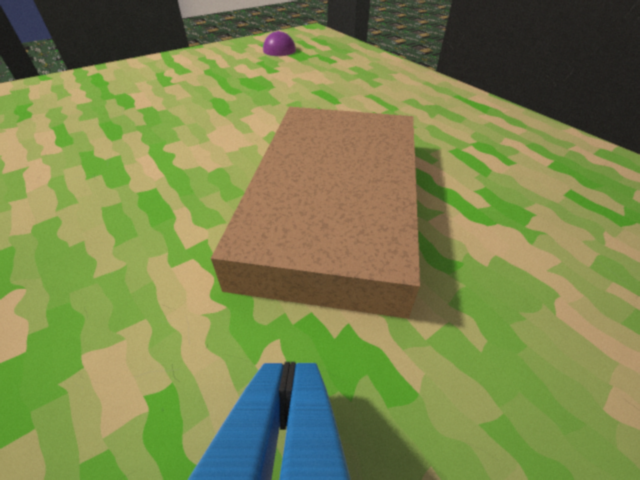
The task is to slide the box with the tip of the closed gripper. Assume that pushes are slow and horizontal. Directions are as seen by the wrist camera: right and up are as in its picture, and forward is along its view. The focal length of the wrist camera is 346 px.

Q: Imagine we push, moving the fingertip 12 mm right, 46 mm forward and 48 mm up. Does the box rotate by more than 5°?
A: No.
